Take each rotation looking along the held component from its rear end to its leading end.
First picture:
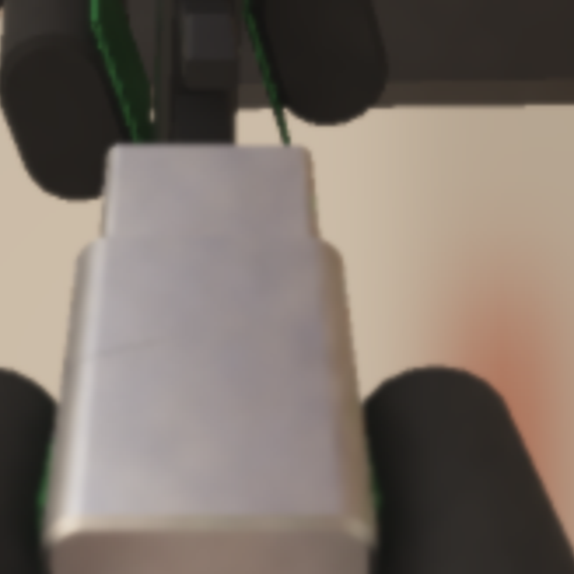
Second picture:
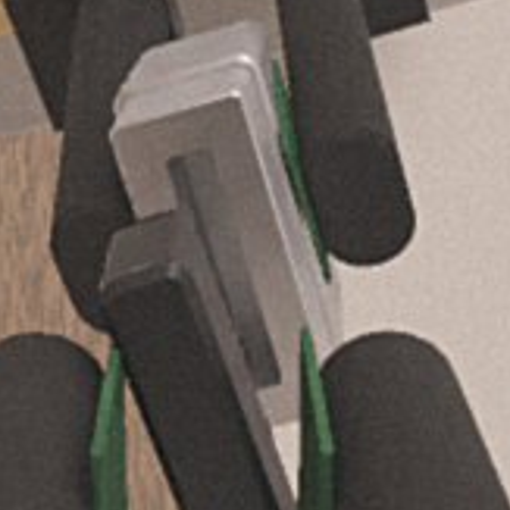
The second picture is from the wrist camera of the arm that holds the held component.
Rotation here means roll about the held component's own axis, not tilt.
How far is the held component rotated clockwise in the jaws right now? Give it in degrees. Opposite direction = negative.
-19
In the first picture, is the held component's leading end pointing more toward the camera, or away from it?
Toward
